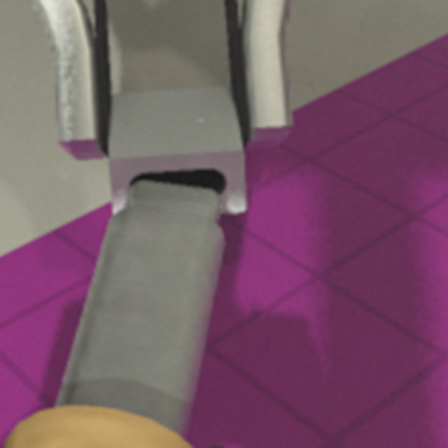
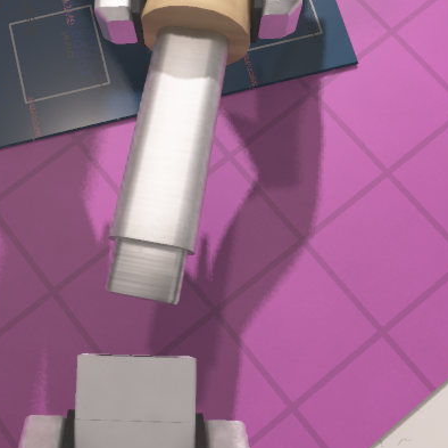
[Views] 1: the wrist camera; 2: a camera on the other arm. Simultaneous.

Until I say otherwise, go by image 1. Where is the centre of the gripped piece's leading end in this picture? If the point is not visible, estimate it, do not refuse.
(175, 195)

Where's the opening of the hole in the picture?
(177, 185)

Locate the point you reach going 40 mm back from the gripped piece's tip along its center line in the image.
(131, 378)

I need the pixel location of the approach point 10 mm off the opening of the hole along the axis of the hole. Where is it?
(179, 218)

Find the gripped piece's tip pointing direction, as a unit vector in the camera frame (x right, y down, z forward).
[0.19, -0.51, 0.84]

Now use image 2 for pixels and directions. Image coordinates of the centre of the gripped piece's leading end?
(140, 298)

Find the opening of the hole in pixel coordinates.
(136, 356)

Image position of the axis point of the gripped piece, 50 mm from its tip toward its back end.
(187, 64)

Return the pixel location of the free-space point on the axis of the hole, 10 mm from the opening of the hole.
(138, 304)

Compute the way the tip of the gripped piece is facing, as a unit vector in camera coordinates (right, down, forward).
[-0.20, 0.96, -0.21]

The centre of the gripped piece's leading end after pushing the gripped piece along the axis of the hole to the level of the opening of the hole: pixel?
(139, 357)

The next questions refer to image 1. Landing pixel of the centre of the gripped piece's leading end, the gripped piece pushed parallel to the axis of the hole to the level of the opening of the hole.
(173, 160)

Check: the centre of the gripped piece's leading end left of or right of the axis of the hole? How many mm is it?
left, 0.4 mm

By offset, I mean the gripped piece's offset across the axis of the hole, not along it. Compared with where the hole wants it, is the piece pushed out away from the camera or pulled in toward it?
Pulled in

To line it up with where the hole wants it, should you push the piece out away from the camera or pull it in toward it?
Push out

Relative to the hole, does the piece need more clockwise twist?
No.

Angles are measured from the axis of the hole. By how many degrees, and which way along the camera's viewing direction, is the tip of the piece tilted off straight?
2° toward the camera

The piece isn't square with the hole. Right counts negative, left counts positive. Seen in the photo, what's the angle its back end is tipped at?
10°

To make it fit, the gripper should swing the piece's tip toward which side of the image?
Left

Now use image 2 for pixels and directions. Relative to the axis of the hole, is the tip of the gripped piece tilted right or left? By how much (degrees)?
left, 10°

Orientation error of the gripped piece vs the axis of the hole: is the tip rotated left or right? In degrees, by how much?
left, 10°

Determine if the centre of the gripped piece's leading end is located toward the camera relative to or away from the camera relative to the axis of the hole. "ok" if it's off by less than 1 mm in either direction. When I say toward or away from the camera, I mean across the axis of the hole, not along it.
toward

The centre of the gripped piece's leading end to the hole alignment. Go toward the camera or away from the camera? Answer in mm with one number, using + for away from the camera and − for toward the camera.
5.0
